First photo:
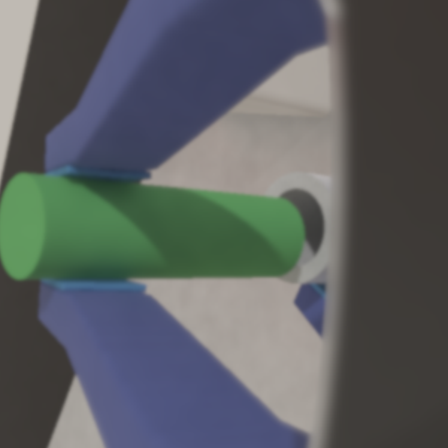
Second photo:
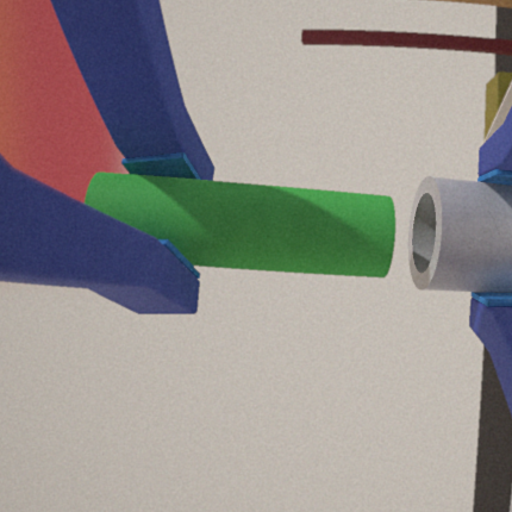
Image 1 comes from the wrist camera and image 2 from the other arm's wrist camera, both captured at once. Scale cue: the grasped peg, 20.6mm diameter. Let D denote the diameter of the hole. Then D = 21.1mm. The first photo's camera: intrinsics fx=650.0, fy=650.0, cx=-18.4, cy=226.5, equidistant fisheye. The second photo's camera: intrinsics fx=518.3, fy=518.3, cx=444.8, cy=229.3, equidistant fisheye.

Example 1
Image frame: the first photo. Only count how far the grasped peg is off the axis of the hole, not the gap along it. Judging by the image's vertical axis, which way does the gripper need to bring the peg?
Up

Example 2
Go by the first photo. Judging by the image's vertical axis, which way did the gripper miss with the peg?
Down

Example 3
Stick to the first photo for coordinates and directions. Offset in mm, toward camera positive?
2.0 mm

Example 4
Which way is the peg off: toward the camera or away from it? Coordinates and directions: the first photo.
Toward the camera, 2.0 mm.

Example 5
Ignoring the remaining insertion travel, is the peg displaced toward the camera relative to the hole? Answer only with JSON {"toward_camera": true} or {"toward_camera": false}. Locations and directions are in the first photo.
{"toward_camera": true}
